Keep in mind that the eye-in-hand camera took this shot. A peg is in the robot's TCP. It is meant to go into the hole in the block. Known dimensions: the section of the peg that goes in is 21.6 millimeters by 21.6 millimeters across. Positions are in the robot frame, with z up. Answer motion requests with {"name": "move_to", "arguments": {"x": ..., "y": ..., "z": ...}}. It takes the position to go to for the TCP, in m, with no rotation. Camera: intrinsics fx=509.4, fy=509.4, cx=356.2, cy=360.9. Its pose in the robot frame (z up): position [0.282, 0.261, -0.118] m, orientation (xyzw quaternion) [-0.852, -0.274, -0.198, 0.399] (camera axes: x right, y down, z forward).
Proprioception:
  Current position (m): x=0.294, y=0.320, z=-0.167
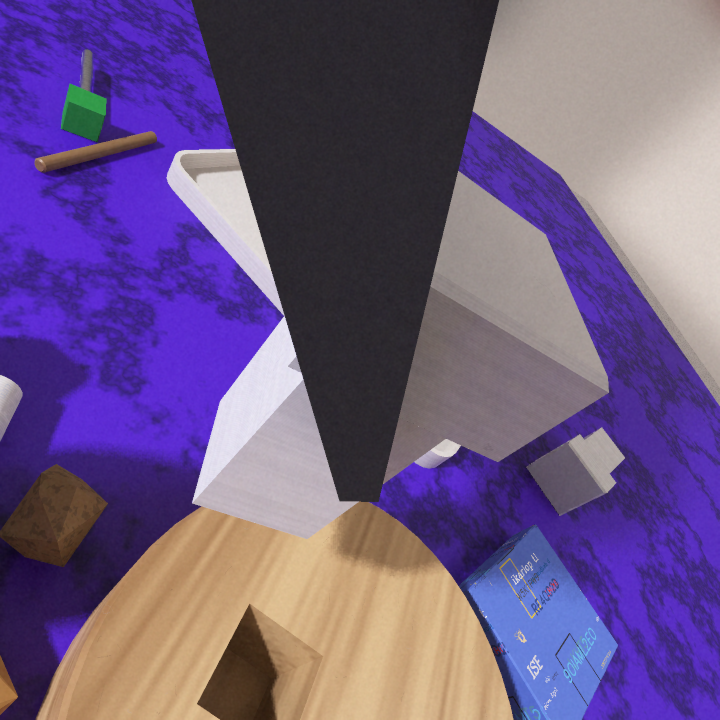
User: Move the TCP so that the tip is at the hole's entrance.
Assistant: {"name": "move_to", "arguments": {"x": 0.326, "y": 0.308, "z": -0.210}}
